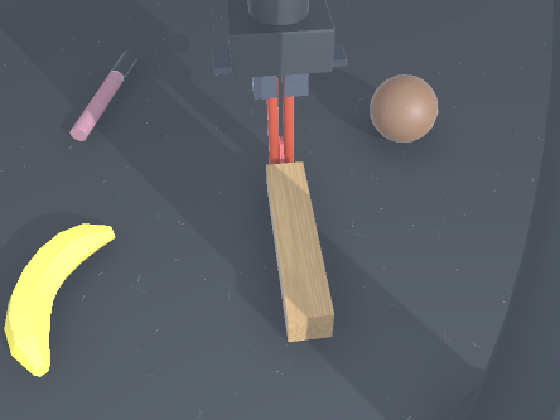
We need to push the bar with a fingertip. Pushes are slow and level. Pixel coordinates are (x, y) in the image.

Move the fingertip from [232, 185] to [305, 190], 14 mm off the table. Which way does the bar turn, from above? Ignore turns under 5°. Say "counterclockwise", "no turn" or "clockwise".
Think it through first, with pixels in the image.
In the image, it goes mostly right.
The center of mass is at [296, 243].
The push's line passes above the center of mass.
Pushing right, above the center of mass, turns it clockwise.
Answer: clockwise
